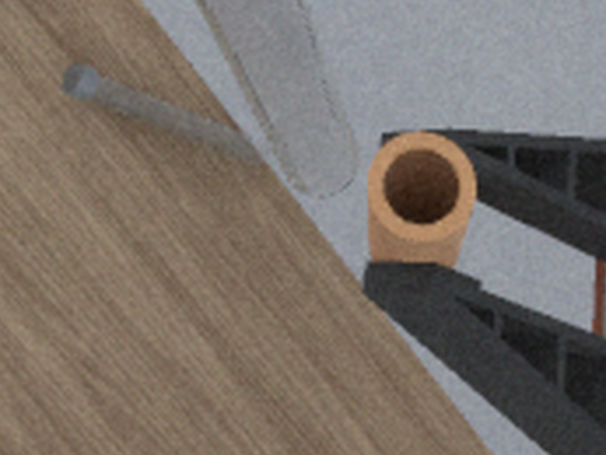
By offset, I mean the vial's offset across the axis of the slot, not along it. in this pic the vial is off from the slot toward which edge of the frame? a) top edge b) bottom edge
b

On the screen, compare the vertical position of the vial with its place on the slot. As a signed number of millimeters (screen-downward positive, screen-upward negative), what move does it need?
-2 mm

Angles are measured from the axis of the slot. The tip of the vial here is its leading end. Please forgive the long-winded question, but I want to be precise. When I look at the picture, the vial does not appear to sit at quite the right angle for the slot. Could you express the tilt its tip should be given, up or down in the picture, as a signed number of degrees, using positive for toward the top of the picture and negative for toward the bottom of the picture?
+3.7°

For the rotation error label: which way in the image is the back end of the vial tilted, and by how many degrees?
Left, 5.4°

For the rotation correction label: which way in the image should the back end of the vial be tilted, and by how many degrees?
Right, 5.4°

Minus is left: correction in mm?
16 mm

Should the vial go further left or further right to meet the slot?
right
